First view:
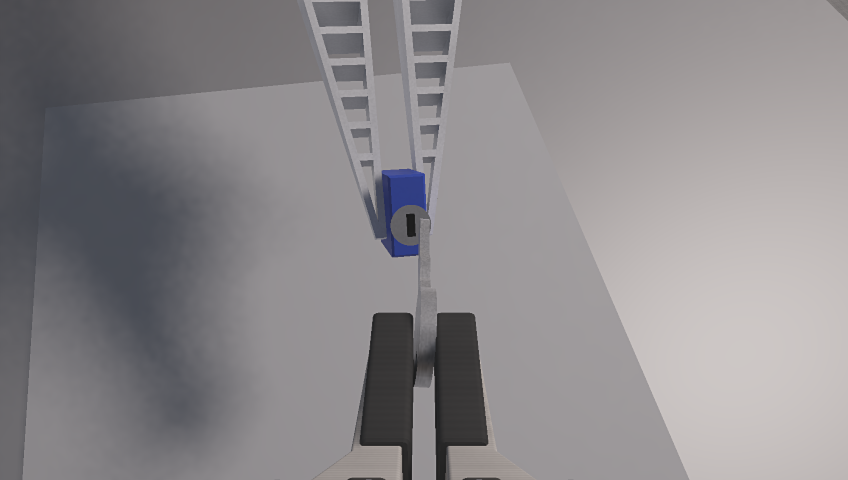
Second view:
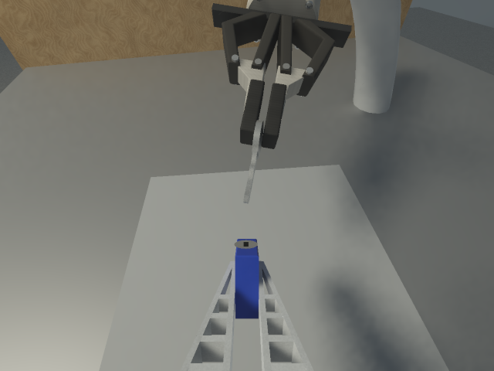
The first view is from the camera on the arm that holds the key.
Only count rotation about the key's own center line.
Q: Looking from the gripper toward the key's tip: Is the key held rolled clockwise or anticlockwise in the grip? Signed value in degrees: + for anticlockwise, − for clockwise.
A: -5
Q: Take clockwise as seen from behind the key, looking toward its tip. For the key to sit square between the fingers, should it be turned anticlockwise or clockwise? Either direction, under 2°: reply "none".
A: anticlockwise
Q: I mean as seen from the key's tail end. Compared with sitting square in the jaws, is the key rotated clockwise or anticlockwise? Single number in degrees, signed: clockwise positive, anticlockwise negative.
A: +5
